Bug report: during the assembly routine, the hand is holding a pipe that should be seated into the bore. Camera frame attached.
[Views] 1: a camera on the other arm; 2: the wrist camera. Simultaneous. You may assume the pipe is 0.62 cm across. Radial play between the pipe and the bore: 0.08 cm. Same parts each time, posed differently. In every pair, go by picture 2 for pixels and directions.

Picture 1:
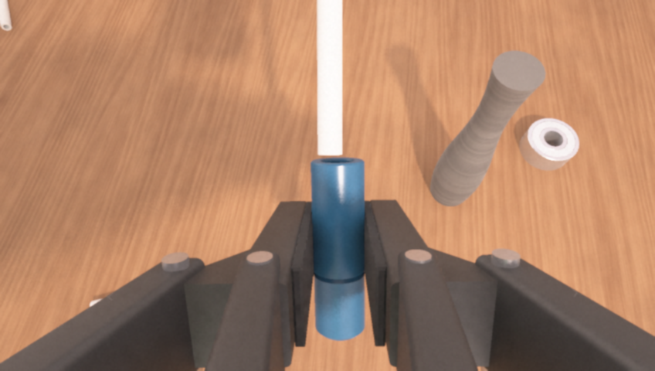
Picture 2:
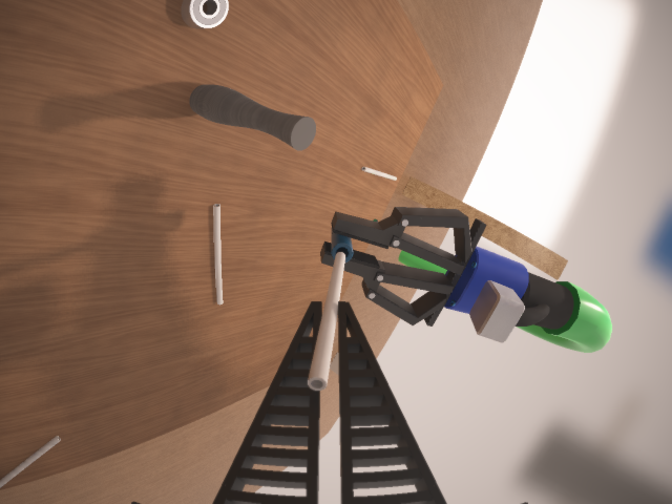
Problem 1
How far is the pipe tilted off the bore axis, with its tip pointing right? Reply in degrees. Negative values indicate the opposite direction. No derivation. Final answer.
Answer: 5

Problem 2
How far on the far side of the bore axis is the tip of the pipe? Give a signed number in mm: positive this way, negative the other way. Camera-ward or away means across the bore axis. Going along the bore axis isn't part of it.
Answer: 1

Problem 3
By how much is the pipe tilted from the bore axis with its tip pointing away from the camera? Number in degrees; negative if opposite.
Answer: 3

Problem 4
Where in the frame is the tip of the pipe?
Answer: (340, 256)

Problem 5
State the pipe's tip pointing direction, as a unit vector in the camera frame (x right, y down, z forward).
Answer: [0.08, -0.34, 0.94]

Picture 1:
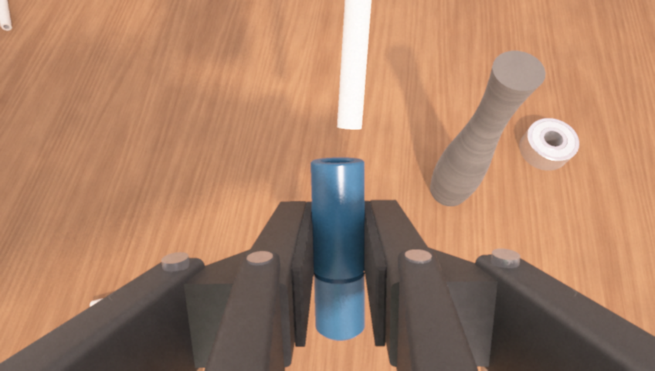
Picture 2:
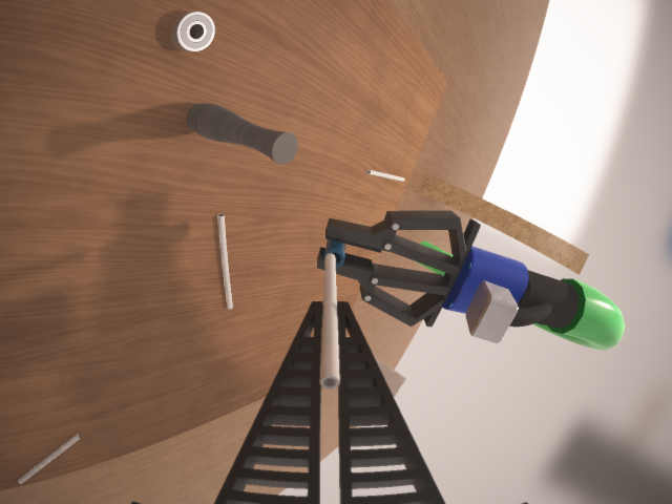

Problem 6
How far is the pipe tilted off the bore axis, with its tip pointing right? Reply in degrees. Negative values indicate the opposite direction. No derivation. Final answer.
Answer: -3

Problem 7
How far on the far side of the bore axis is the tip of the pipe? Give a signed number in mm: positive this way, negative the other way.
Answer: -4

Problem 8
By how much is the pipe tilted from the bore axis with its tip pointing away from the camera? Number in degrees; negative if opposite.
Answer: 4

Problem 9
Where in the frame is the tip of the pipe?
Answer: (330, 258)

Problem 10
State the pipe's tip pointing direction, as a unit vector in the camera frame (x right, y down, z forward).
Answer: [-0.01, -0.33, 0.94]
